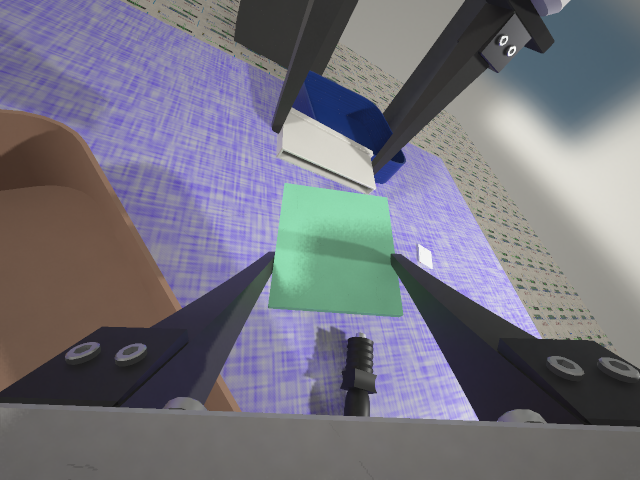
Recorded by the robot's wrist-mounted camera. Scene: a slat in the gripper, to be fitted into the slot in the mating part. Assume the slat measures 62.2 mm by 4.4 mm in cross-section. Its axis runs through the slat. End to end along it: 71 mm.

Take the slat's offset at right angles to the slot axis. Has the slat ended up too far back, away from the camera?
Yes
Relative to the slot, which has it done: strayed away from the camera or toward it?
away
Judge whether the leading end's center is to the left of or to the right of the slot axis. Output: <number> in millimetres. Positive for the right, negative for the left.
3
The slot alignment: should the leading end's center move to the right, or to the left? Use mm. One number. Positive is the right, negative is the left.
-3
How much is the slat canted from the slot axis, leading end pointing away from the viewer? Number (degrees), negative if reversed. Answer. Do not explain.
3
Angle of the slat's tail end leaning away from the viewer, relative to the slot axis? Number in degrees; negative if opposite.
-3
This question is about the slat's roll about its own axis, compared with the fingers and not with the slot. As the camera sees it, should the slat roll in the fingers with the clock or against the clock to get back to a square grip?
against the clock
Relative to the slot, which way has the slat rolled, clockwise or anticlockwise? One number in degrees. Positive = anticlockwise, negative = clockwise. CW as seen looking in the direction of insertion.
22
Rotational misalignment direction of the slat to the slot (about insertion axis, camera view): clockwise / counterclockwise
counterclockwise
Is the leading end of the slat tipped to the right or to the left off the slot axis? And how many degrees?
Right, 3°
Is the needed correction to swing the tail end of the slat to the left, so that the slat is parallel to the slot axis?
No
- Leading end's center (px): (336, 192)
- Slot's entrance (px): (330, 174)
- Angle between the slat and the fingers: 46°
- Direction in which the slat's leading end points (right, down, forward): [0.02, -0.87, 0.50]
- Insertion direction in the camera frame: [-0.04, -0.89, 0.46]
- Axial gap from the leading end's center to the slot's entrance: 8 mm
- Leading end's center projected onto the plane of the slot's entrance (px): (335, 182)
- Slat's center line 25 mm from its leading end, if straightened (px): (339, 228)
